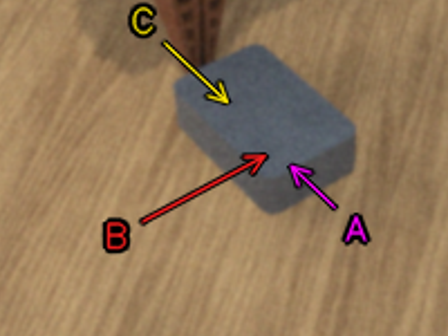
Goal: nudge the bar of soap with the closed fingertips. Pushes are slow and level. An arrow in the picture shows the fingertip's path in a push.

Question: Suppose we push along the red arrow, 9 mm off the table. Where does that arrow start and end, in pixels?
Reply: From (142, 221) to (264, 156)

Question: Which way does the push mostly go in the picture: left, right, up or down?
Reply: right

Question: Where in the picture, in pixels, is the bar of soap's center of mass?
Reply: (263, 125)

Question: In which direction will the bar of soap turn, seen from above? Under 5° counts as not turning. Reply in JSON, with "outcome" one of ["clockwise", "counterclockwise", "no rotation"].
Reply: {"outcome": "counterclockwise"}
